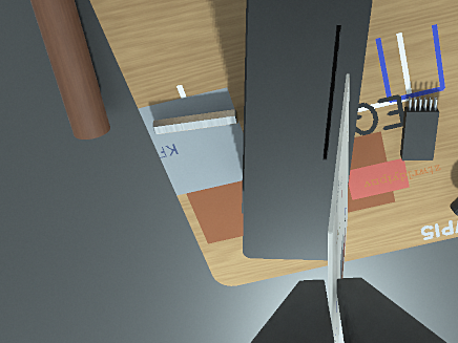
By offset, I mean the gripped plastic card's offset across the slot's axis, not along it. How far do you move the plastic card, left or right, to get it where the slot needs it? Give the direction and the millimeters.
2.1 mm left
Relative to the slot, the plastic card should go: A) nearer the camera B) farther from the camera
A
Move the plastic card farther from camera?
No
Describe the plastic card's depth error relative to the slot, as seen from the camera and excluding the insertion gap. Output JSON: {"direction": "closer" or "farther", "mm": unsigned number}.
{"direction": "farther", "mm": 5.6}
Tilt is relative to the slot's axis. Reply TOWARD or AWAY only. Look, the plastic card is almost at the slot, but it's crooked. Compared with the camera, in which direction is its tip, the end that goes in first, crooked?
AWAY
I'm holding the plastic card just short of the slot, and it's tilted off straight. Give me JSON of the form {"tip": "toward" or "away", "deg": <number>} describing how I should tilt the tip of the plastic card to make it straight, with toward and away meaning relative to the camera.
{"tip": "toward", "deg": 4}
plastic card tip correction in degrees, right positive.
-7
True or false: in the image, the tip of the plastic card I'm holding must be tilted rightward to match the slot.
False
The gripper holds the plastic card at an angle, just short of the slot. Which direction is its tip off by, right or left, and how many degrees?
Right, 7 degrees
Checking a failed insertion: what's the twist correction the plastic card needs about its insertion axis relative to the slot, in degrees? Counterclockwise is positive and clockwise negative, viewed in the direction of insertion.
-6°
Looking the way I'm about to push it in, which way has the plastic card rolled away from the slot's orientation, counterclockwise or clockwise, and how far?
Counterclockwise, 6°.
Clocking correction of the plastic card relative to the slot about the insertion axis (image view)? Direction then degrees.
CW 6 deg
